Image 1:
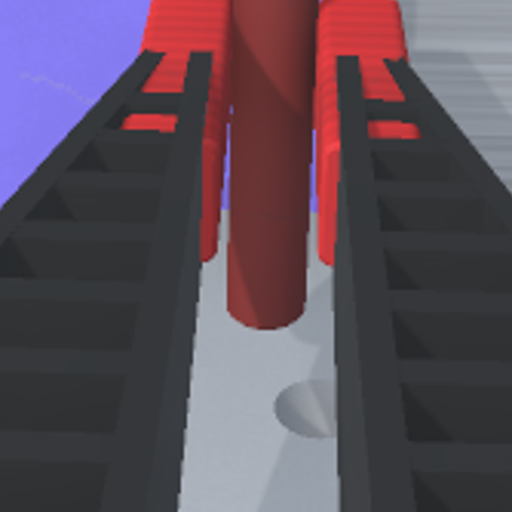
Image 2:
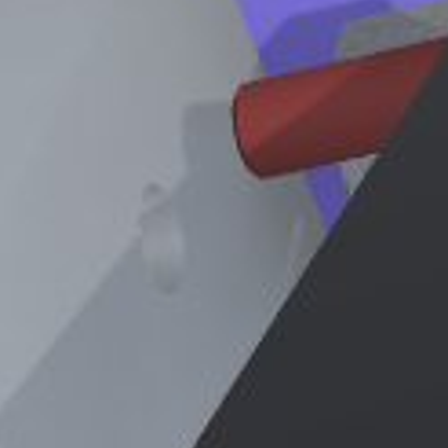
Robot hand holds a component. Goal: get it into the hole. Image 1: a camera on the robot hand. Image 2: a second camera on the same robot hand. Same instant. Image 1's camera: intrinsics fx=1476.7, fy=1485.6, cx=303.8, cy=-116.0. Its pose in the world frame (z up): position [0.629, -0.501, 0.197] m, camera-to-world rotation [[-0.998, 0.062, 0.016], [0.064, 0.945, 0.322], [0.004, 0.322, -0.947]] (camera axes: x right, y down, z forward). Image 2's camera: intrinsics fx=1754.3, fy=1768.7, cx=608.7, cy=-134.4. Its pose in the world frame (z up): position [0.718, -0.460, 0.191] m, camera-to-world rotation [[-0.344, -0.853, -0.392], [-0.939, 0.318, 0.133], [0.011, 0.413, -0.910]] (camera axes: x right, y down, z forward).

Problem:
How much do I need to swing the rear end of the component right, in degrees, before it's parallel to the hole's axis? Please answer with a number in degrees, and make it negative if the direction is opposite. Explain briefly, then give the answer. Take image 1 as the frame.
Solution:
Tip at (265, 309)
30 mm back along its center line: (273, 86)
If it were straight, that would be at (273, 86)
The difference has a component of 0.0 px right
At about 8.66 px/mm, that's 0.0 / 8.66 = 0.0 mm
Its rear end leans asin(0.0 / 30) = 0° that way
So: 0
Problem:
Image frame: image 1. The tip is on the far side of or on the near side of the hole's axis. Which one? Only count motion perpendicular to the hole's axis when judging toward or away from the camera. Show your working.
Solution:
Image 1: tip at (265, 309), hole at (318, 408)
Image 2: tip at (247, 132), hole at (162, 238)
Let g be the gap along the axis, d the offset away from image 1's camera, and s the offset to the right in image 1
s ≈ -7.0 mm
In image 1 it looks 10.9 mm out along the axis: 0.79 g + 0.62 d + 0.01 s = 10.9
In image 2 it looks -8.3 mm across the axis (down is positive): -0.52 d + 0.86 s = -8.3
Solving: g = 10.4 mm, d = 4.4 mm
So: Far side
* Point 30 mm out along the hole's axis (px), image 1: (329, 189)
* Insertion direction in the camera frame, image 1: [-0.04, 0.95, 0.32]
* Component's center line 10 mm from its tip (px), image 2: (343, 110)
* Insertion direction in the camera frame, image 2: [-0.97, 0.23, 0.09]
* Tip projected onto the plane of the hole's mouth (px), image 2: (148, 155)
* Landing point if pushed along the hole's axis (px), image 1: (263, 381)
